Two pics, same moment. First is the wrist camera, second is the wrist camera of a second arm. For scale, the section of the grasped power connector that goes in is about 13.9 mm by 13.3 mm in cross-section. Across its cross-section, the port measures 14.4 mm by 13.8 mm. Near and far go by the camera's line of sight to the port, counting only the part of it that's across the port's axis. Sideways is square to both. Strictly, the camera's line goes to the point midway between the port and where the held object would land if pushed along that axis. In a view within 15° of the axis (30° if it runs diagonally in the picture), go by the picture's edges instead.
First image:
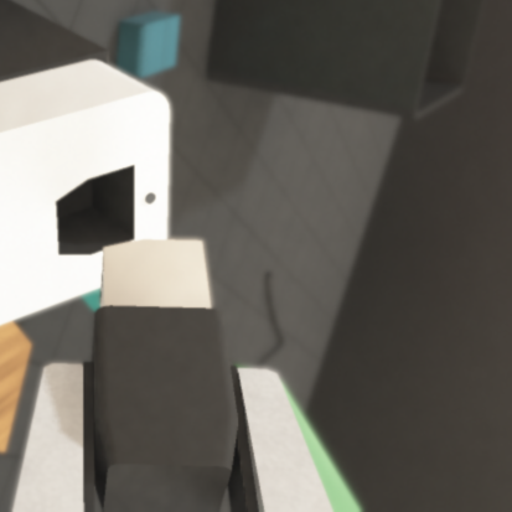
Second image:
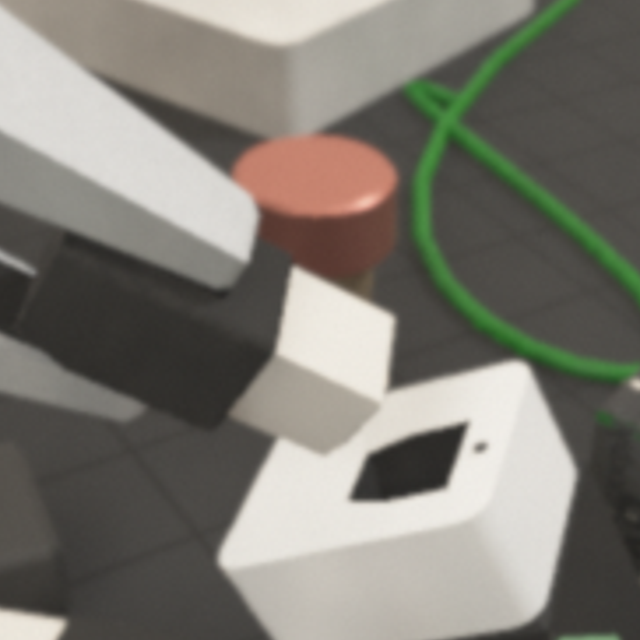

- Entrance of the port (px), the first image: [96, 215]
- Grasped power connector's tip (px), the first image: [149, 269]
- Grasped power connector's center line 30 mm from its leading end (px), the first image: [161, 449]
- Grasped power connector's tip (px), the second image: [358, 394]
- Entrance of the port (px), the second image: [407, 465]
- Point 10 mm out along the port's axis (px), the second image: [371, 400]
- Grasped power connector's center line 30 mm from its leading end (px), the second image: [106, 276]
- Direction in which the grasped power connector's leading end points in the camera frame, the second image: [0.82, 0.36, 0.45]
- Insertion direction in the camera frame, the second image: [0.37, 0.73, 0.57]
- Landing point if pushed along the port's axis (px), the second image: [407, 480]
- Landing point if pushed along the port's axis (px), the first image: [101, 231]
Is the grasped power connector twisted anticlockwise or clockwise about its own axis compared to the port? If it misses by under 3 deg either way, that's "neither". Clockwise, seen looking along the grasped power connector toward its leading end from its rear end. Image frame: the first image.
neither
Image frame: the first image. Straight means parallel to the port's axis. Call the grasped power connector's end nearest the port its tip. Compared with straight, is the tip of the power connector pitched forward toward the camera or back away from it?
The tip is pitched back away from the camera.
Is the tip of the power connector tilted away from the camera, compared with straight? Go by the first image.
Yes
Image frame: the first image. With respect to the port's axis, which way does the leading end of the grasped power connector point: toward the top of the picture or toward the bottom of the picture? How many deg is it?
Up, 33 deg
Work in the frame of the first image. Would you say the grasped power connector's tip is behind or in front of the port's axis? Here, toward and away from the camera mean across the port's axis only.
Behind
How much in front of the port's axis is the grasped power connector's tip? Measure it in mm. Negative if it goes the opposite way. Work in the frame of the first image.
-3
